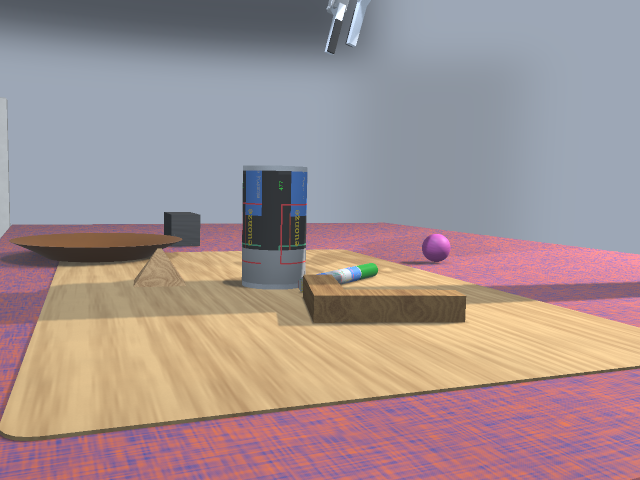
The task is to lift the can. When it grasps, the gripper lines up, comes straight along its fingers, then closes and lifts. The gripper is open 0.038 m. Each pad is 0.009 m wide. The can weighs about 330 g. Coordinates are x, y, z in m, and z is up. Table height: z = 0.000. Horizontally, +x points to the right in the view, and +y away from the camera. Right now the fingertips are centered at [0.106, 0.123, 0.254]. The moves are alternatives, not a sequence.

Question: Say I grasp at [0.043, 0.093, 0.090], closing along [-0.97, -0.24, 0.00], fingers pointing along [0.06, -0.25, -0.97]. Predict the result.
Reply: A finger hits the can on the way in.

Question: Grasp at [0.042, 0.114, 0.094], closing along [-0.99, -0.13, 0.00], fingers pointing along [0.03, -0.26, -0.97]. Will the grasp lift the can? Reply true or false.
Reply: false

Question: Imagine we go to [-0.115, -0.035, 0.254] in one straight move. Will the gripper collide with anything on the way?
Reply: No

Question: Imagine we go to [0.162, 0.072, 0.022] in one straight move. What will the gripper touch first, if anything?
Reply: Nothing
